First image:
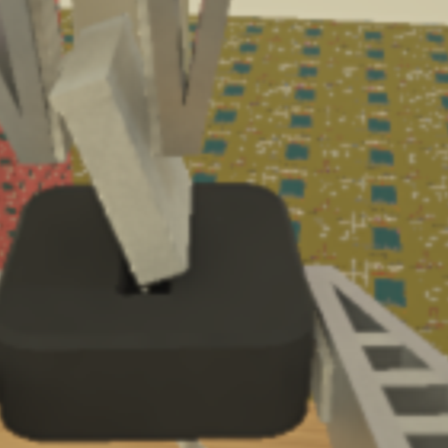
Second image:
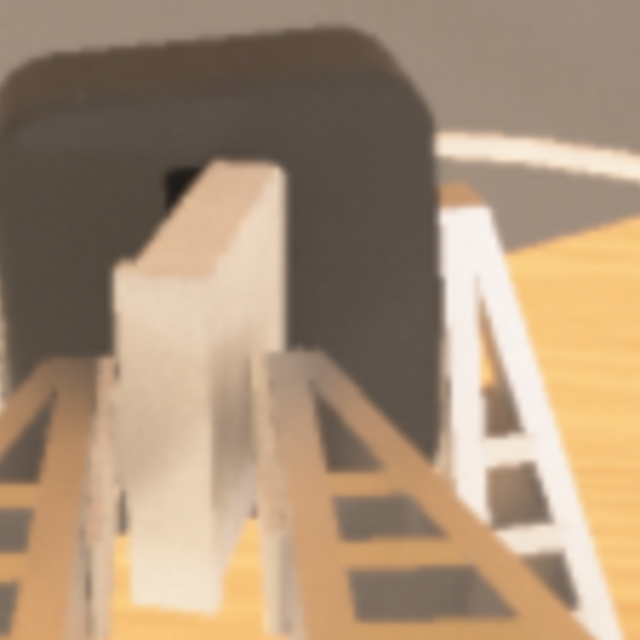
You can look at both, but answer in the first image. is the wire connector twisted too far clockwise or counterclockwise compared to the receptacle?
clockwise

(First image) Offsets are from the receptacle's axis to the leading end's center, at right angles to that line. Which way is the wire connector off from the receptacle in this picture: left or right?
right

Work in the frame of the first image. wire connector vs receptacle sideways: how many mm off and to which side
3 mm, right

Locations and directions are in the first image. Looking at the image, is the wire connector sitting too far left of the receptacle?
No

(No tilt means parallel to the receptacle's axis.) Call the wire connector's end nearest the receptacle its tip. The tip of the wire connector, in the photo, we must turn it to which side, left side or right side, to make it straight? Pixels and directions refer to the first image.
left

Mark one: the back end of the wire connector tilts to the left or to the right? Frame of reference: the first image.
left
